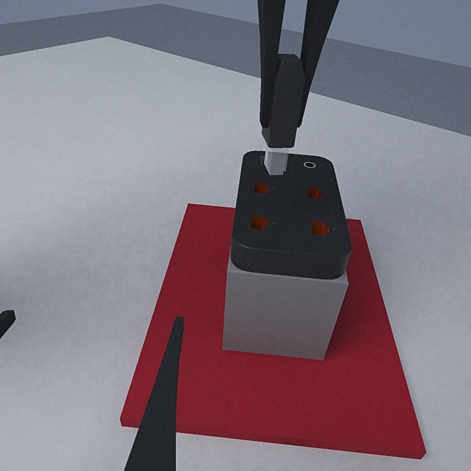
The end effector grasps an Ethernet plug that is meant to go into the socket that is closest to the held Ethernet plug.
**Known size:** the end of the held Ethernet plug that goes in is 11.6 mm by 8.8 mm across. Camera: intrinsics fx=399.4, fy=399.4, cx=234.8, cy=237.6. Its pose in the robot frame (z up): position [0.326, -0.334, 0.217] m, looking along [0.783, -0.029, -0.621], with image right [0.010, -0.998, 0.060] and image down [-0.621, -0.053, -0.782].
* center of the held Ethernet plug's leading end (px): [273, 169]
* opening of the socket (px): [257, 222]
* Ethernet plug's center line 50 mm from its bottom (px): [287, 61]
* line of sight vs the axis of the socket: 54°
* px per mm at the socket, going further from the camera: 1.1
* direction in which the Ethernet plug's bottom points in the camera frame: [-0.06, 0.78, 0.62]
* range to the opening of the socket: 21.4 cm
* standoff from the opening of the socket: 31.1 mm
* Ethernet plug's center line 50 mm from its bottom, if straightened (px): [287, 61]
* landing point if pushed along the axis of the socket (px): [266, 220]
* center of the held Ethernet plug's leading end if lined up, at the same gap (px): [264, 170]
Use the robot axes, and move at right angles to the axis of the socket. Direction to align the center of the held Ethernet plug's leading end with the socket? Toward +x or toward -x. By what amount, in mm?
-x, 1.8 mm
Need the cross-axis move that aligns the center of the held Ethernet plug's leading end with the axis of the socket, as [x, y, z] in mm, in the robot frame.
[-1.8, 4.7, 0.0]
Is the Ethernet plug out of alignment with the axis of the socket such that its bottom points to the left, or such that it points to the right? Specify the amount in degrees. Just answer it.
0°
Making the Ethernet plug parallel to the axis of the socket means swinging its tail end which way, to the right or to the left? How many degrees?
0°
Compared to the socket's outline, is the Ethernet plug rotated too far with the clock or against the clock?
against
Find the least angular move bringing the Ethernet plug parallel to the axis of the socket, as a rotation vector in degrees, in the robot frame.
[0, 0, 0]
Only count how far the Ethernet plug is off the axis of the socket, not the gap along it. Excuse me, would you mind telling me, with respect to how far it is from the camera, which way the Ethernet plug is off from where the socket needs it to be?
Too far from the camera
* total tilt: 0°
